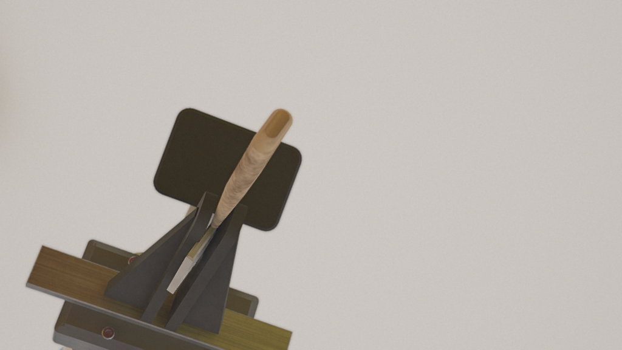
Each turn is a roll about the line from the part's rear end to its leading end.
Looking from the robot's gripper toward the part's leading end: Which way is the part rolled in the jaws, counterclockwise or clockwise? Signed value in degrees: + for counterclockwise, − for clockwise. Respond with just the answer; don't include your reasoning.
+17

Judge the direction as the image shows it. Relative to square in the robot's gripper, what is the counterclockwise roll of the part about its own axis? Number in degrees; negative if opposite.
-17

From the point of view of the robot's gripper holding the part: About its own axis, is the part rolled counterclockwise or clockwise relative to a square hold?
Counterclockwise
